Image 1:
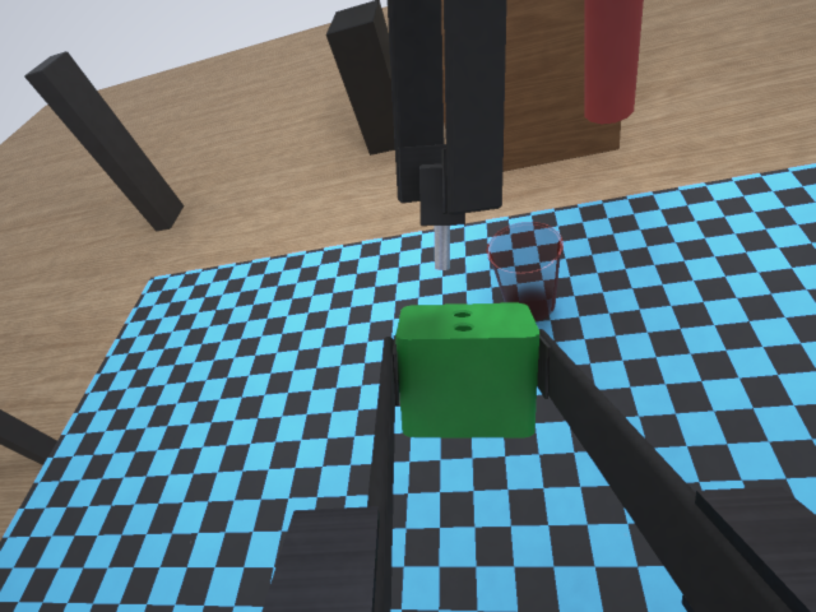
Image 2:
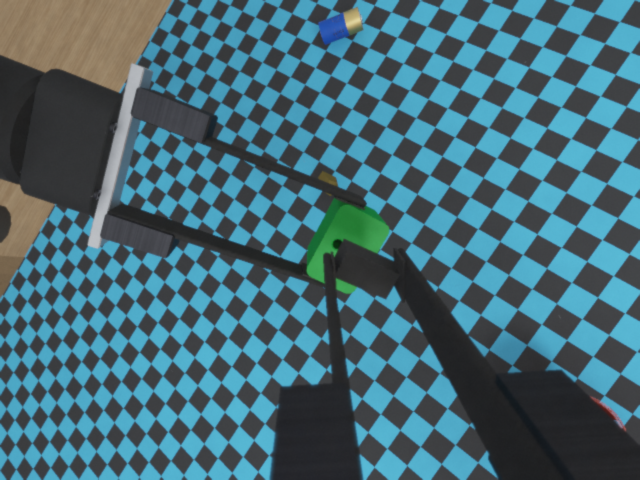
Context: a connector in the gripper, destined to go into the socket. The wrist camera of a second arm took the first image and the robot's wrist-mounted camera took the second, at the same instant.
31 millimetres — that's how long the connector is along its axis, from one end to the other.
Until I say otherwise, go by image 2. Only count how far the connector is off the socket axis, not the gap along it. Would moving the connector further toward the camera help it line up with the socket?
No

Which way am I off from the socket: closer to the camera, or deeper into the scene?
Closer to the camera.

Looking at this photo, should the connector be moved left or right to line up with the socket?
It should be moved left.

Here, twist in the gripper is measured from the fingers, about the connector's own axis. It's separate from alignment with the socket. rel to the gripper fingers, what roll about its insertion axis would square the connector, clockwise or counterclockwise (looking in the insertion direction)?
counterclockwise

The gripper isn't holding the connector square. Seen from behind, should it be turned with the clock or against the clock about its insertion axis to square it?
It should be turned against the clock.

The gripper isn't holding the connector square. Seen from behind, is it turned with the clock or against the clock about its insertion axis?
It's turned with the clock.

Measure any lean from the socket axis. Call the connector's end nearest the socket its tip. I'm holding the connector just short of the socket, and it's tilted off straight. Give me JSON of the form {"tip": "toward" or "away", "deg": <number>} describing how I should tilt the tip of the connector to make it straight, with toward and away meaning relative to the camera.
{"tip": "away", "deg": 2.0}
